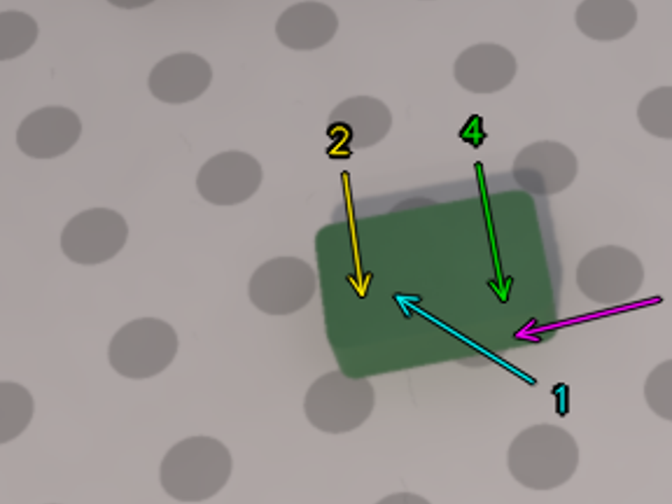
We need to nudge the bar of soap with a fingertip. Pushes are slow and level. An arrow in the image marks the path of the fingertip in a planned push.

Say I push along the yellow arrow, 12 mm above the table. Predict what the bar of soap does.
It slides, and turns counterclockwise by about 30° (seen from above).
